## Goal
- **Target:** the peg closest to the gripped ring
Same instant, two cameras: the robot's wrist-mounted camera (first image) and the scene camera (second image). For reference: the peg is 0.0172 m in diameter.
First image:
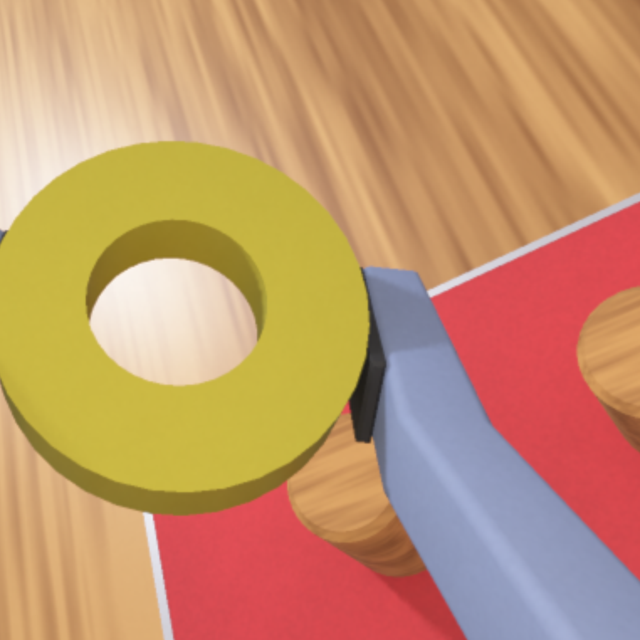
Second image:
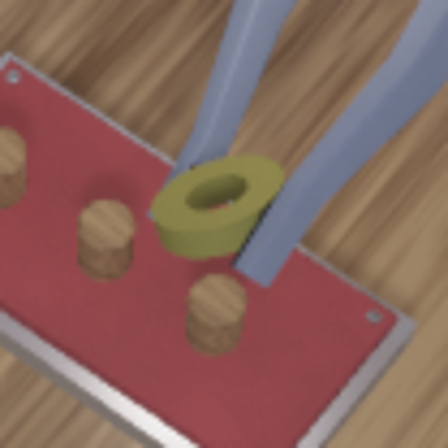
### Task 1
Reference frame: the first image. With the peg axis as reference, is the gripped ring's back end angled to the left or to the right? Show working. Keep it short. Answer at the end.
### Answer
Leading end at (172,333)
10 mm back along its center line: (176,292)
If it were straight, that would be at (119,293)
The difference has a component of 50.2 px to the right
At about 9.17 px/mm, that's 50.2 / 9.17 = 5.5 mm
Its back end leans asin(5.5 / 10) = 33° that way, so its leading end points to the left
Answer: right
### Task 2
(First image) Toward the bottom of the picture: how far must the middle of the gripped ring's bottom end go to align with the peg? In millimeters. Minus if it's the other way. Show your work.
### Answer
Leading end at (172,333), peg at (342,473)
Gap along the axis ≈ 43.2 mm
Pushed straight on, it lands at (342,464)
Its miss has a component of 8.8 px toward the top of the picture
Scale that way ≈ 7.43 px/mm
Offset = 8.8 / 7.43 = 1.2 mm
Answer: 1.2
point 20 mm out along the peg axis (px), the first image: (273,421)
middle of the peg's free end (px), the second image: (217,298)
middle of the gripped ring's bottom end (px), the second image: (225,220)
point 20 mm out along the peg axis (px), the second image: (222,262)
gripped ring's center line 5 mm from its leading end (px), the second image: (220,204)
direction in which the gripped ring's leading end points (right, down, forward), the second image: [0.30, 0.74, 0.60]
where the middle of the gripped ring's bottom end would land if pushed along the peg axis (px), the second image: (214,300)
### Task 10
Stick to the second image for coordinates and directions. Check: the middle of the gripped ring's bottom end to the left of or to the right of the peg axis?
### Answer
left
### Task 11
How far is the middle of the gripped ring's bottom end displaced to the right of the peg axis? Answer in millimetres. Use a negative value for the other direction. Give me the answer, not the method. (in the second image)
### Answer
-0.9
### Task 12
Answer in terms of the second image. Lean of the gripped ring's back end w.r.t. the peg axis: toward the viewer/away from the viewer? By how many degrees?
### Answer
away, 27°
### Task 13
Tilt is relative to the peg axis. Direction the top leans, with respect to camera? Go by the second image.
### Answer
Away from the camera.
